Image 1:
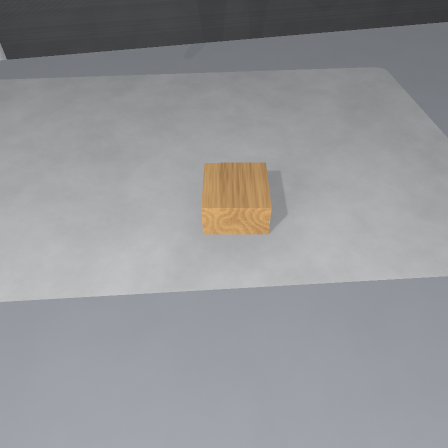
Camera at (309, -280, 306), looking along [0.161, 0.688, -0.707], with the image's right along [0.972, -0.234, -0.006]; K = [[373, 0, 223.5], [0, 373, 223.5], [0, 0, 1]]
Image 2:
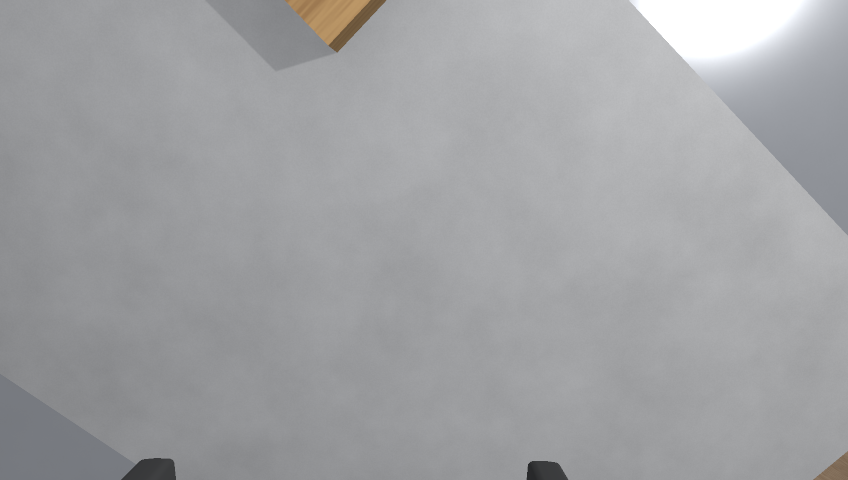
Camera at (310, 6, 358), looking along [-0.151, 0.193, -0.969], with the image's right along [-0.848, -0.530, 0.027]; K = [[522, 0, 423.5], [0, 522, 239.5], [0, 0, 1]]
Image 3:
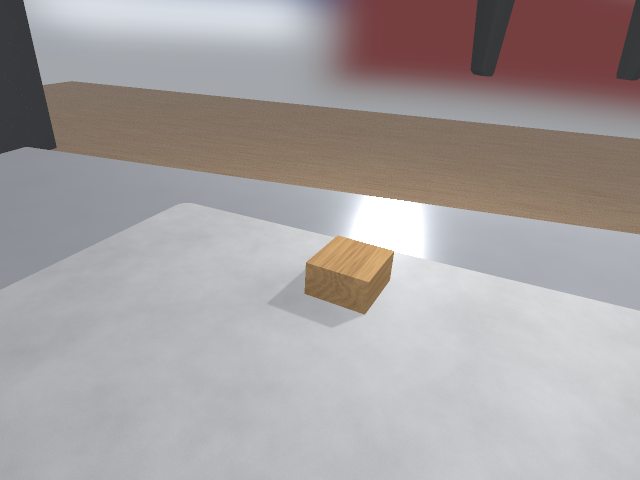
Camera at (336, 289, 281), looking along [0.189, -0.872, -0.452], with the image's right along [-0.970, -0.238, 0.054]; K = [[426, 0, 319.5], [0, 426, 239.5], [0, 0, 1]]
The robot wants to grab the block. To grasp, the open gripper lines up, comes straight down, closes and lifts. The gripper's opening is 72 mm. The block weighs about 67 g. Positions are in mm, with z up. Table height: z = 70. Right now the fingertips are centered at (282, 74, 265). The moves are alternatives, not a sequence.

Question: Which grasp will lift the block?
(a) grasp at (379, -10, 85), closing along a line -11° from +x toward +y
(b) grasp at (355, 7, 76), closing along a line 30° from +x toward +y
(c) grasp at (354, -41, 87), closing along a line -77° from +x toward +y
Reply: (a)

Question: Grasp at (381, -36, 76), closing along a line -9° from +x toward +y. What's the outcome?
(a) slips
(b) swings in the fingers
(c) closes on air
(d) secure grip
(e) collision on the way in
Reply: d

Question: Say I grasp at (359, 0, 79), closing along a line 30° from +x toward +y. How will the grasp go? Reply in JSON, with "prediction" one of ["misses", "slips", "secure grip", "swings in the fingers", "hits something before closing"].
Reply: {"prediction": "slips"}

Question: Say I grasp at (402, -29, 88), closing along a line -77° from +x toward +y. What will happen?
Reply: It slips out as the fingers close.

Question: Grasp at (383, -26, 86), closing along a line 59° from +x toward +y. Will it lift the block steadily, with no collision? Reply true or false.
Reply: false

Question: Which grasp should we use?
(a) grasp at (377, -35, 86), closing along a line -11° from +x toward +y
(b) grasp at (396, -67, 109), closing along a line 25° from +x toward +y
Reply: (a)
